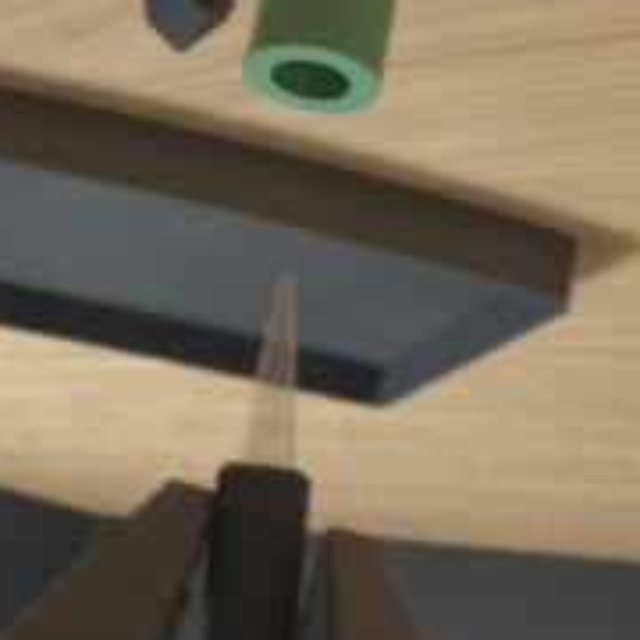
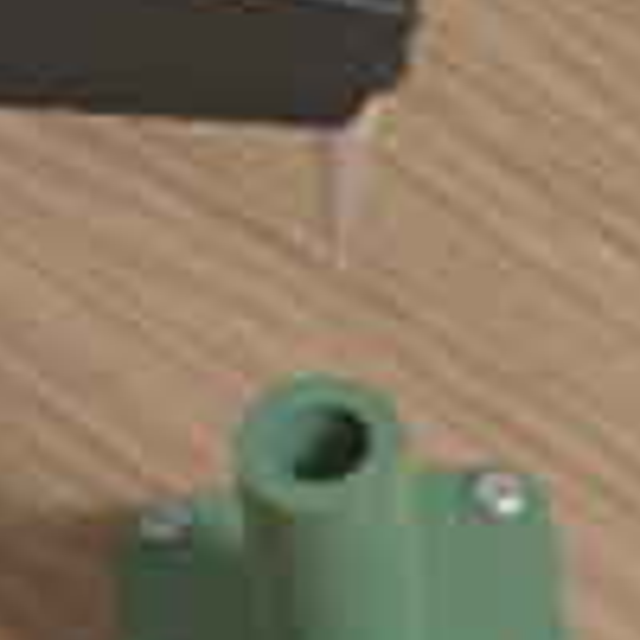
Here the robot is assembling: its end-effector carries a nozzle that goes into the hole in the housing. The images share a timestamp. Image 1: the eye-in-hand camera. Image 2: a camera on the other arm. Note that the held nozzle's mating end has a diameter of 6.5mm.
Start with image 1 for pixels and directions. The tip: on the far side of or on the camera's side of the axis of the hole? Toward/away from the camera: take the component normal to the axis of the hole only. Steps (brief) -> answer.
Image 1: tip at [288, 273], hole at [310, 80]
Image 2: tip at [336, 260], hole at [320, 442]
Let g be the gap along the axis, d the offset away from image 1's camera, and s the offset to the right in image 1
s ≈ 1.8 mm
In image 1 it looks 21.3 mm out along the axis: 0.89 g + 0.46 d = 21.3
In image 2 it looks 3.0 mm across the axis (right is positive): 1.0 d - 0.02 s = 3.0
Solving: g = 22.4 mm, d = 3.0 mm
Answer: Far side
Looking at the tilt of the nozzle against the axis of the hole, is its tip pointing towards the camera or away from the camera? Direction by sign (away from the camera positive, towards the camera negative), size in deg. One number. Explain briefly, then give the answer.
If it were straight, the nozzle would be seen about 72° from end-on
It's seen about 77° from end-on
Its rear end leans 77 - 72 = 5° away from the camera, so its tip points towards the camera
Answer: -5
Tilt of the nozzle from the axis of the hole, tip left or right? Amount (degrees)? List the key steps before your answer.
Tip at [288, 273]
30 mm back along its center line: [256, 545]
If it were straight, that would be at [238, 541]
The difference has a component of 18.5 px right
At about 9.36 px/mm, that's 18.5 / 9.36 = 2.0 mm
Its rear end leans asin(2.0 / 30) = 4° that way, so its tip points left
Answer: 4 degrees left
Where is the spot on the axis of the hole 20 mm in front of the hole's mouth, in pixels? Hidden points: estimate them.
[278, 241]
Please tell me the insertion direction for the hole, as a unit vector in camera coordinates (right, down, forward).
[0.16, -0.98, 0.09]
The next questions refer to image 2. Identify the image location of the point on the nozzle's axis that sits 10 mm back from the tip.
[339, 174]
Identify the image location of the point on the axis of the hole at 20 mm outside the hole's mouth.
[304, 298]
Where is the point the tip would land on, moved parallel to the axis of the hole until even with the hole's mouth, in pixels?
[351, 424]
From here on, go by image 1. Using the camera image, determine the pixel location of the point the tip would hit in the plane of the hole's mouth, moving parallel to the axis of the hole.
[323, 95]
